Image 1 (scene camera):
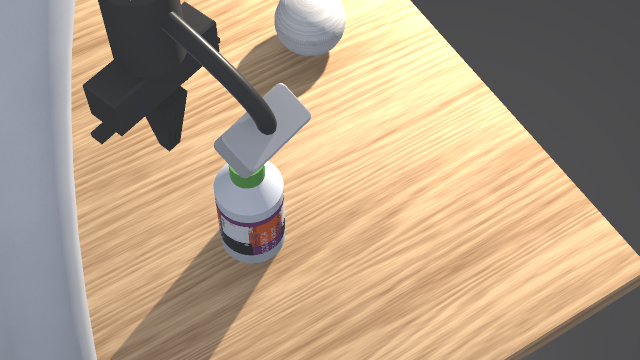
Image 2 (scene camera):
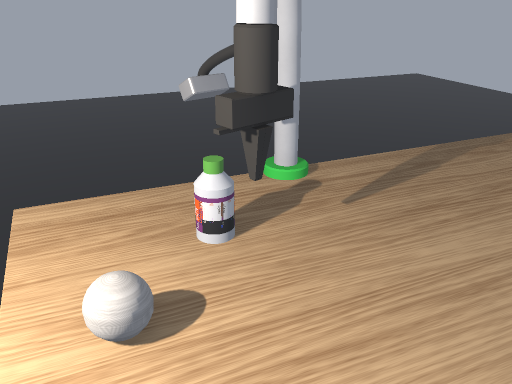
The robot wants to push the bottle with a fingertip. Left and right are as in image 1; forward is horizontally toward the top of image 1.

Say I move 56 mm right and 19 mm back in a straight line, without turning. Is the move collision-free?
No.
